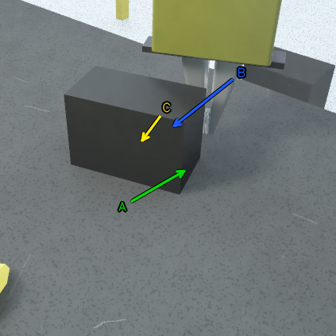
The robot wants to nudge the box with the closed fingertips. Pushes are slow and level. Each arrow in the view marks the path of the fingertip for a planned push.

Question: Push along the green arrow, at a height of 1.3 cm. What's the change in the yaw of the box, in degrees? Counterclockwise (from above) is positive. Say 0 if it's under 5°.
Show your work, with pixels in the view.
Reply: The push goes from [131, 201] to [184, 171].
In the view, it goes mostly right.
The center of mass is at [136, 127]. Projected to the push's height, it's at [136, 149].
The push's line passes below the center of mass.
Pushing right, below the center of mass, turns it counterclockwise.
Answer: 23
